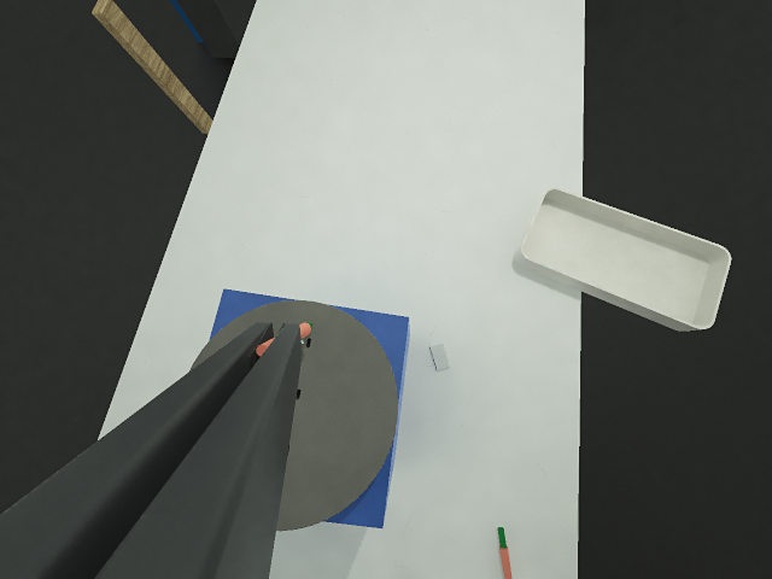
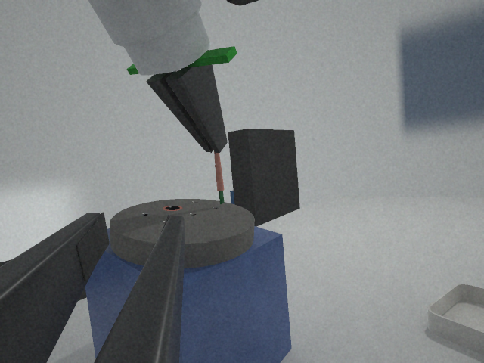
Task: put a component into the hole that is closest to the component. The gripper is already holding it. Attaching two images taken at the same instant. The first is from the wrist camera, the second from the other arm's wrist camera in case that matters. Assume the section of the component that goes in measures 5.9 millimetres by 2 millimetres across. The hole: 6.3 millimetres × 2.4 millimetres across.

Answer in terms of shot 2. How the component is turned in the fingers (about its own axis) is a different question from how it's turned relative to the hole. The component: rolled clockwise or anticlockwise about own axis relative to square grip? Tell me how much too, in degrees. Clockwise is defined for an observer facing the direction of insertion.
Hard to tell from this view: somewhere between 21° clockwise and 11° anticlockwise. I'd look again from closer, or from another side.

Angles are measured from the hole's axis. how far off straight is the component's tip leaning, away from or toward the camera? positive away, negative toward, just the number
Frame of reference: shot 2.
+8°

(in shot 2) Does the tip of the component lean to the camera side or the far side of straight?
It leans to the far side, by 8°.

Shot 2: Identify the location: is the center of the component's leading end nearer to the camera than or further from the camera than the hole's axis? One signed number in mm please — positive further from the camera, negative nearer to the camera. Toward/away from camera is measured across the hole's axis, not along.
7.7

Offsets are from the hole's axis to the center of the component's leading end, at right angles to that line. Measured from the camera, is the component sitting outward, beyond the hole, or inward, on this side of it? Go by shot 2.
Outward

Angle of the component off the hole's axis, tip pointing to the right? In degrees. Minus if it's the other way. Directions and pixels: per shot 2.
7

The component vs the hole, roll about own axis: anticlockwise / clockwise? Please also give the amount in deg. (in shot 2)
Can't tell exactly from this view: somewhere between 26° clockwise and 6° anticlockwise. A closer look or another angle would help.
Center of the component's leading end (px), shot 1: (310, 326)
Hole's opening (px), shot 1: (308, 342)
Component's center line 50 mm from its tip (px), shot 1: (287, 337)
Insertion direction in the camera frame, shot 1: [-0.08, 0.22, 0.97]
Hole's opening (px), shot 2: (215, 208)
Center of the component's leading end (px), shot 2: (222, 203)
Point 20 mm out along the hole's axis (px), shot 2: (216, 190)
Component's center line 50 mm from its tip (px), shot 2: (217, 159)
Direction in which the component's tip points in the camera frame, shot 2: [0.07, 0.94, 0.33]
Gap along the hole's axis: 3.5 mm
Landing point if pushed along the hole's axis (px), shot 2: (222, 206)
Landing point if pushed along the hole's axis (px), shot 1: (311, 327)

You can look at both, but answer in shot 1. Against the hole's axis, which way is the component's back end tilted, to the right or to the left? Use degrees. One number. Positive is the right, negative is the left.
-1
